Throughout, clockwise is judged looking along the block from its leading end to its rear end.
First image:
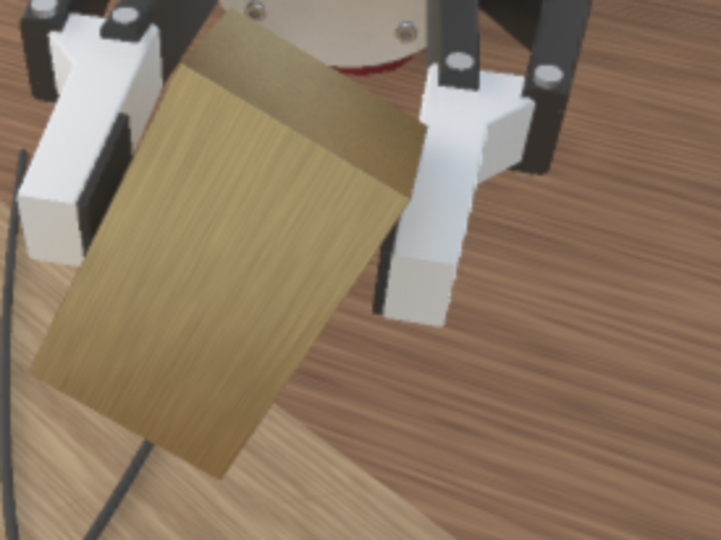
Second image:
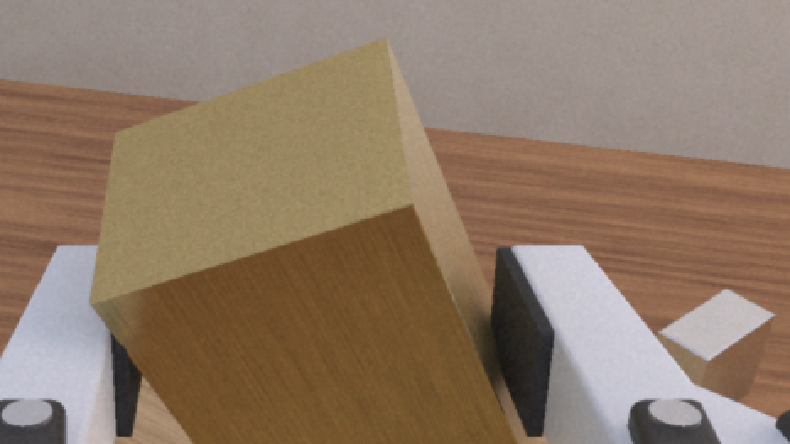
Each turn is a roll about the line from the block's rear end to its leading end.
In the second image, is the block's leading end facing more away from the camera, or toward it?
Away
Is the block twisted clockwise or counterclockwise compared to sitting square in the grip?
Clockwise
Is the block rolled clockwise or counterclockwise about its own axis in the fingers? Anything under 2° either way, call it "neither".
Clockwise
